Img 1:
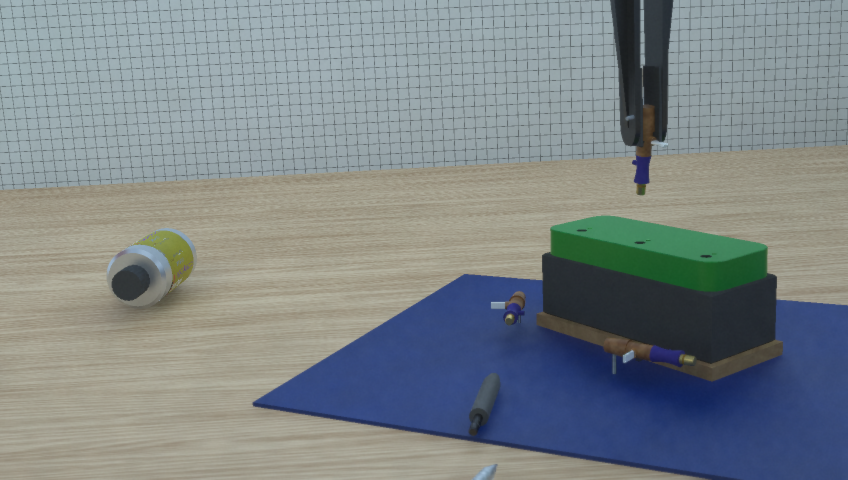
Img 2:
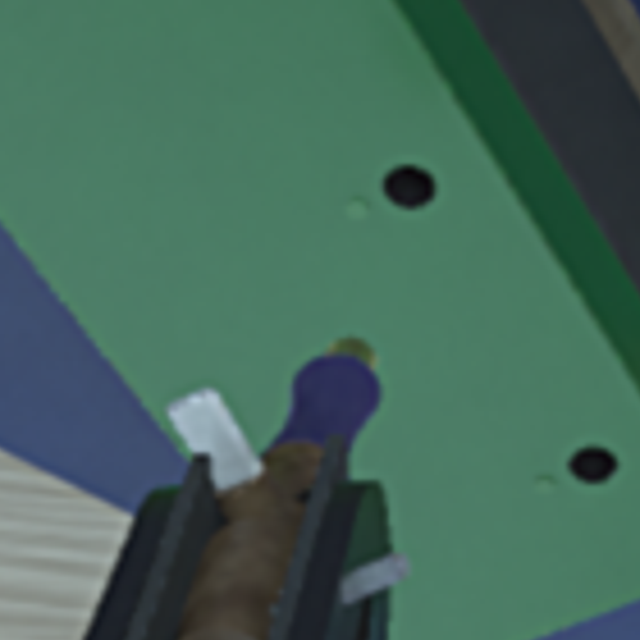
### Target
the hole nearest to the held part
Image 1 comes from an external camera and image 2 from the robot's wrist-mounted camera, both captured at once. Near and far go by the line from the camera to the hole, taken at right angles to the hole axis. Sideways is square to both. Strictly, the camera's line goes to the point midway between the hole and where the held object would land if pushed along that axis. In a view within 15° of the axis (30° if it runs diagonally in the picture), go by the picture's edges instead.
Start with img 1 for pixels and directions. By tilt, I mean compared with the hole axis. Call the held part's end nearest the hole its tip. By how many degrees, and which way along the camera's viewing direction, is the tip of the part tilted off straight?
8° away from the camera
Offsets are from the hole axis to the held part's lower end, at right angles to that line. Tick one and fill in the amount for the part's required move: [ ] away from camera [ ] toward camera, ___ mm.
Toward camera, 2.2 mm
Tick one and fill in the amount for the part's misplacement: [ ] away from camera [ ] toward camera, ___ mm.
Away from camera, 2.2 mm
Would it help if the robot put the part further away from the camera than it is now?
No
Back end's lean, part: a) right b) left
a
